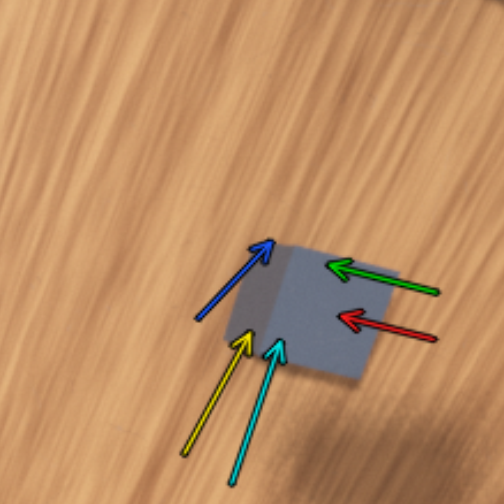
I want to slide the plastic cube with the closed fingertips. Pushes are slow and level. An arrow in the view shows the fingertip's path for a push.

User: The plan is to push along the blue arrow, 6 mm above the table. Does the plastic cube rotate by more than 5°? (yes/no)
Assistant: yes
